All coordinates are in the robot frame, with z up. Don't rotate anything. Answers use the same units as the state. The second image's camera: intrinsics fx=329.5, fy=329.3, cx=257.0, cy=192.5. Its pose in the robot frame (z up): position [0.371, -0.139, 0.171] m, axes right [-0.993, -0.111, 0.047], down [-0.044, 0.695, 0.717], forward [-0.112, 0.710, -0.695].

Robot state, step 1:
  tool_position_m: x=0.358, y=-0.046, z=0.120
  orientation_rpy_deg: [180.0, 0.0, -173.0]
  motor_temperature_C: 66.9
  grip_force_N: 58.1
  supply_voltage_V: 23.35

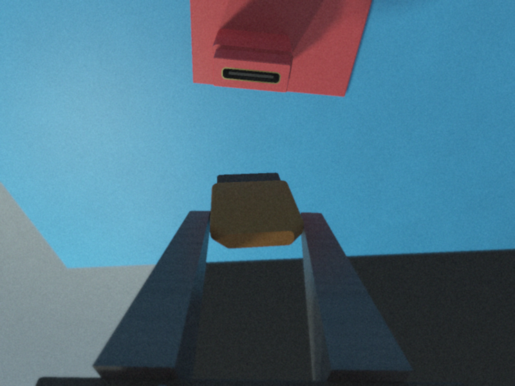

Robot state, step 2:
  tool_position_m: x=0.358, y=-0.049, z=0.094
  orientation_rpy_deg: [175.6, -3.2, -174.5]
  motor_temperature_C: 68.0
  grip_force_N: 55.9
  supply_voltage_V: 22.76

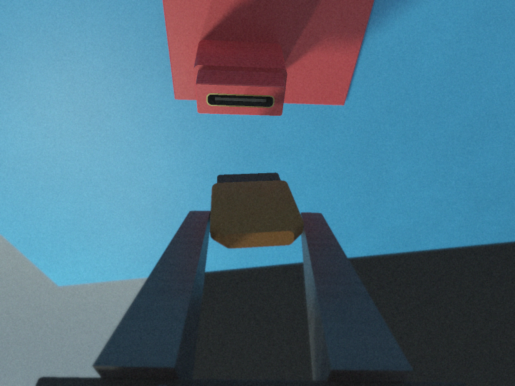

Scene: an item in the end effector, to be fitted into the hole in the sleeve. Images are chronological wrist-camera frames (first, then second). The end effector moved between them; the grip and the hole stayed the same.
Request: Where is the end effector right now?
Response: x=0.358, y=-0.049, z=0.094

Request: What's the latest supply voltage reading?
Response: 22.76 V

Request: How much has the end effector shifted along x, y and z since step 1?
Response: x=0.000, y=-0.003, z=-0.026
